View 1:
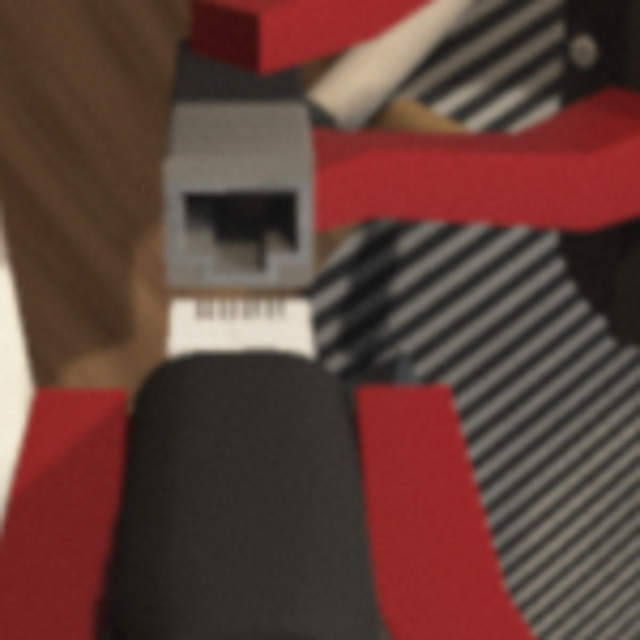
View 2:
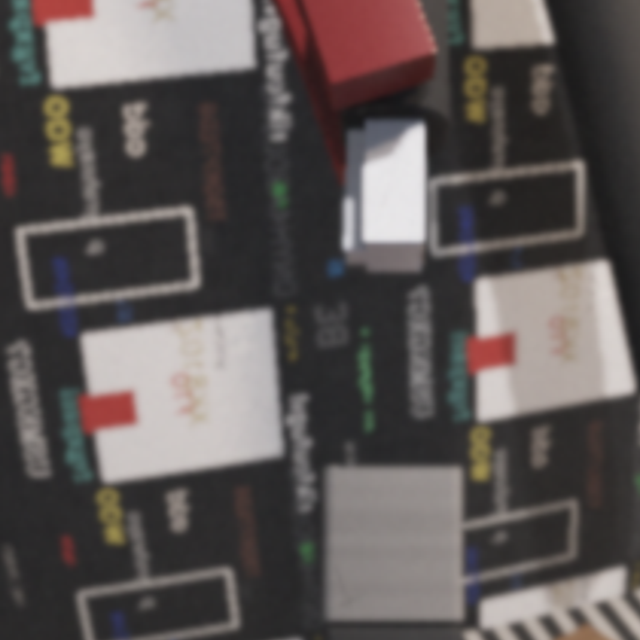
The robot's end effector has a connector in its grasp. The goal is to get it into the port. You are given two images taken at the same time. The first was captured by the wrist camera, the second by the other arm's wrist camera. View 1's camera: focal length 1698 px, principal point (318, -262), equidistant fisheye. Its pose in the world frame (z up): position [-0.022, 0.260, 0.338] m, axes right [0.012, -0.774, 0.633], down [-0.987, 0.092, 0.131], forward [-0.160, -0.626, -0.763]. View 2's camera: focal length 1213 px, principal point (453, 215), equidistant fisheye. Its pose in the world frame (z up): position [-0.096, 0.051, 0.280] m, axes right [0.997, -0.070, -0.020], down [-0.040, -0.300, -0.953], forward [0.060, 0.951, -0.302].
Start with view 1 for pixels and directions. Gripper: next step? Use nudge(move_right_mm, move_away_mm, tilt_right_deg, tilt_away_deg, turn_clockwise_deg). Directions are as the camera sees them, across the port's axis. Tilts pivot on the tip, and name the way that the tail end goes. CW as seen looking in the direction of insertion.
nudge(0.0, 0.0, 0, 0, 0)
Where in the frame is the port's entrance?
(239, 223)
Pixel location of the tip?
(240, 333)
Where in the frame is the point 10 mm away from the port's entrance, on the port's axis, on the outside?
(239, 263)
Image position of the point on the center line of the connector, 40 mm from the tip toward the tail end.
(244, 596)
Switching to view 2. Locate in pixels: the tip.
(393, 257)
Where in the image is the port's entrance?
(392, 475)
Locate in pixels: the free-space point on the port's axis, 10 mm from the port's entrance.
(392, 387)
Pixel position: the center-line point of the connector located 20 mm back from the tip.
(394, 99)
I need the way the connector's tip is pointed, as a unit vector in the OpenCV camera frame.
[0.01, 0.95, -0.33]
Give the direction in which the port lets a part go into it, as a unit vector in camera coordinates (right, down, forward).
[0.01, 0.95, -0.33]
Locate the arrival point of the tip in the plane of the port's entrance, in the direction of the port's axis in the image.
(392, 475)
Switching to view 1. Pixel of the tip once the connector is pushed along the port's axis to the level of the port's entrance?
(239, 223)
